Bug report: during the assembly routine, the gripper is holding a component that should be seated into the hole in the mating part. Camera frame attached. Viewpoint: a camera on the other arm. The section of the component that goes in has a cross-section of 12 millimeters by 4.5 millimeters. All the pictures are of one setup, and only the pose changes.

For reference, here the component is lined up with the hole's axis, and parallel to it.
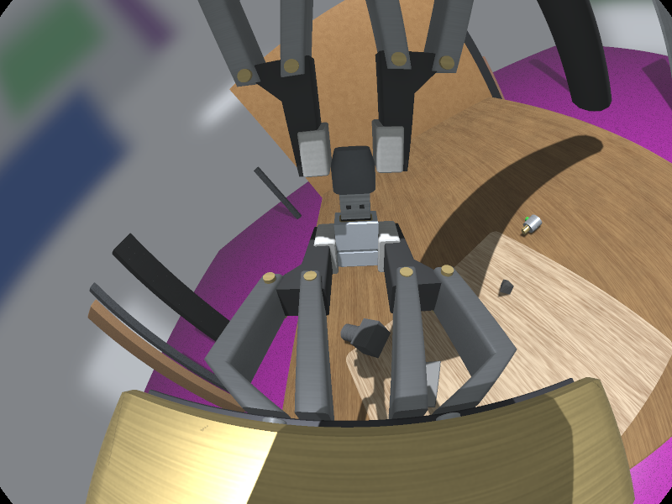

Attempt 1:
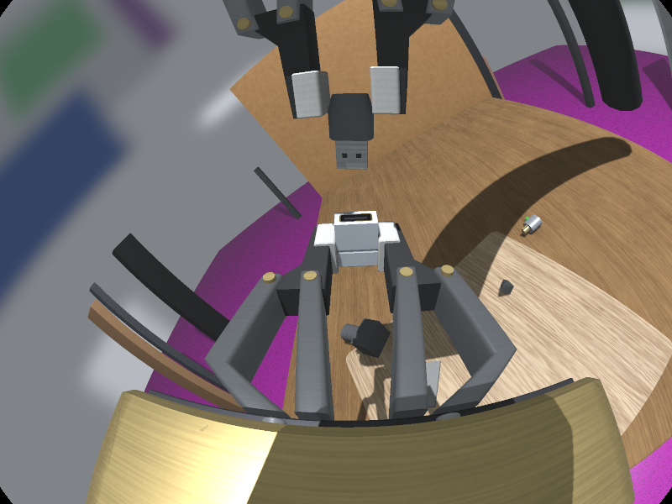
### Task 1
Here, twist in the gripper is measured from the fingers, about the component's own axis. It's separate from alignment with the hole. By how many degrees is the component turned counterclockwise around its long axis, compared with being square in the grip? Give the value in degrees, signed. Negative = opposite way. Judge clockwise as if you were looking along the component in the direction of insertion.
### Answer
0
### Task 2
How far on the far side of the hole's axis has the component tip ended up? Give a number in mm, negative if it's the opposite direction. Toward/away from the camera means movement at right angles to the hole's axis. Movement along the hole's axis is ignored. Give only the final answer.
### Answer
4.8
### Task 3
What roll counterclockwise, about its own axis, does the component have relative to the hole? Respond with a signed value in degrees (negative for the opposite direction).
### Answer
-7
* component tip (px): (352, 167)
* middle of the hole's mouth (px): (355, 217)
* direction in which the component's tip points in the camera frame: [0.06, 0.76, 0.64]
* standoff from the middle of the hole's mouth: 20.5 mm

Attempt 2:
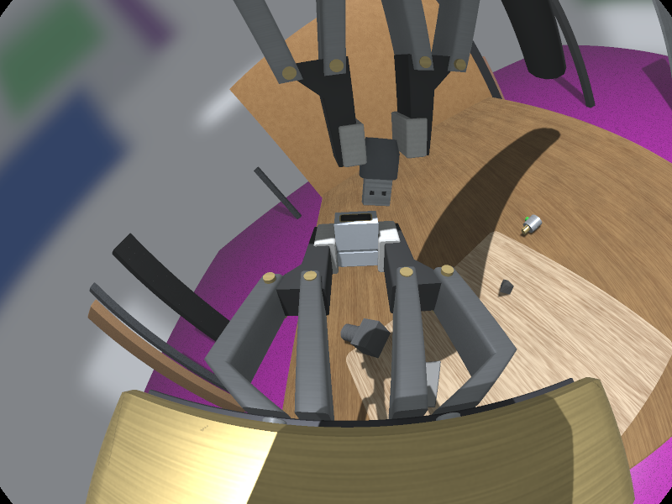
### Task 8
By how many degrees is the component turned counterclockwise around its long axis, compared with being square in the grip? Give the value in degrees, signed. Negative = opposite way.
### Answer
-3
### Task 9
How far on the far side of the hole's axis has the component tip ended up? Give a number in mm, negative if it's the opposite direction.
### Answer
9.1
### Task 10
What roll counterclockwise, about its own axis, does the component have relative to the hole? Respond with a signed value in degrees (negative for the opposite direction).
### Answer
6
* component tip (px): (375, 204)
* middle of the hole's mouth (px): (355, 217)
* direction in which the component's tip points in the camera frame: [-0.04, 0.89, 0.46]
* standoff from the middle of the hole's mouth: 1.3 mm
